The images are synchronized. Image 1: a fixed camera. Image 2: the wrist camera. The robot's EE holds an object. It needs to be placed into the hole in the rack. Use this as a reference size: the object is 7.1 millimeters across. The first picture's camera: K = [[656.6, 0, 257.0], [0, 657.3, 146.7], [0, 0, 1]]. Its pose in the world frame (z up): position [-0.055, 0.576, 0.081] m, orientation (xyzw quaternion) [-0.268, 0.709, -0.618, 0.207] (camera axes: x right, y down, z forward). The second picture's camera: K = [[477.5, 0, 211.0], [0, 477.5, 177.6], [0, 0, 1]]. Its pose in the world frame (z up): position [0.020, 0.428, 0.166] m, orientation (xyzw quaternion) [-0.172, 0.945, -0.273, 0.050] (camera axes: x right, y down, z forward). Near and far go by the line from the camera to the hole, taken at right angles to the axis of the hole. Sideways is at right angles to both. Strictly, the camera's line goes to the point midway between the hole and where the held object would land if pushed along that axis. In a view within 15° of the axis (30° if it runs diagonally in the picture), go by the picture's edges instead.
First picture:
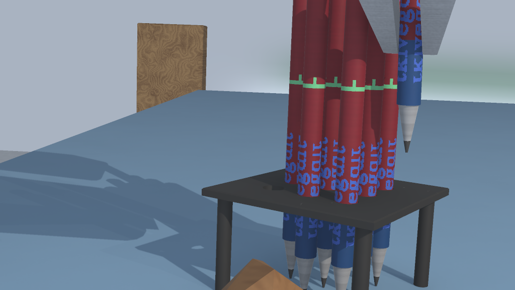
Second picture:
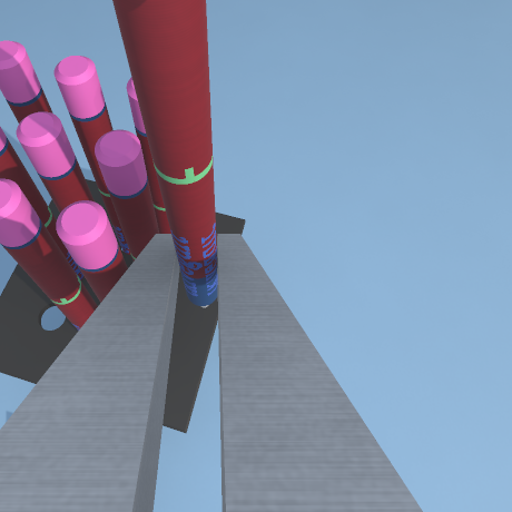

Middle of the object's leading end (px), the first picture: x=406, y=152

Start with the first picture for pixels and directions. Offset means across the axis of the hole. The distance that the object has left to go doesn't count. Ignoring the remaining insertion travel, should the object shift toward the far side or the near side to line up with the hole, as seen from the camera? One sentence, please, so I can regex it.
It should shift toward the far side.

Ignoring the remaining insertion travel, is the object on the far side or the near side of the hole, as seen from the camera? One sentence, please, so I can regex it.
It is on the near side.
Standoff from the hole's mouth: 15.9 mm
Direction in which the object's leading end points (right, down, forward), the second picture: [0.03, 0.49, 0.87]
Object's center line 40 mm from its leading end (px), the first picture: x=412, y=17
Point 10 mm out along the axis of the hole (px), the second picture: x=41, y=305
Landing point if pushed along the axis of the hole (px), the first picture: x=402, y=203
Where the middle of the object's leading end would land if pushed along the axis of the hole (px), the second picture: x=205, y=325
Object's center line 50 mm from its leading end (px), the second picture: x=192, y=223

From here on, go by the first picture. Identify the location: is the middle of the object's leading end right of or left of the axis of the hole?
Right
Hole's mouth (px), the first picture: x=273, y=187
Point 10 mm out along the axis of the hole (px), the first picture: x=275, y=158

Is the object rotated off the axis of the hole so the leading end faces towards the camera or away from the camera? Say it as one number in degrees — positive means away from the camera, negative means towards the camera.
+2
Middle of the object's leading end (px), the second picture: x=204, y=307
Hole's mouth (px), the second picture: x=52, y=316

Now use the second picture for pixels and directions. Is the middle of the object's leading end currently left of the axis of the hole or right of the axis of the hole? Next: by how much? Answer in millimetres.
Right, 34.7 mm

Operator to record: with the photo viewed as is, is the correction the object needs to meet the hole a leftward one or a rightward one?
Leftward

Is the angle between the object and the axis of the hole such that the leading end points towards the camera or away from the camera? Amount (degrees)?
Away, 1°
